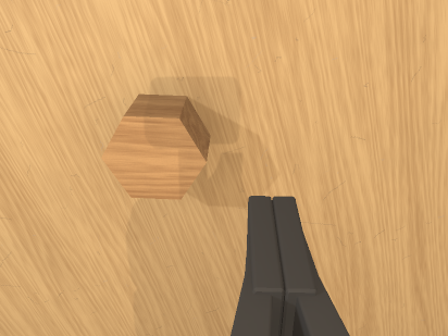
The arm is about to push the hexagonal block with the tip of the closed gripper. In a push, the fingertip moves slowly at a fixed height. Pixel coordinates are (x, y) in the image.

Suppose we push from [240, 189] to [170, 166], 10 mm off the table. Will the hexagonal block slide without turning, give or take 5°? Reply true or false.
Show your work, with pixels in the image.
In the image, it goes mostly left.
The center of mass is at [159, 145]. Projected to the push's height, it's at [161, 140].
The push's line passes below the center of mass.
Pushing left, below the center of mass, turns it clockwise.
Answer: false
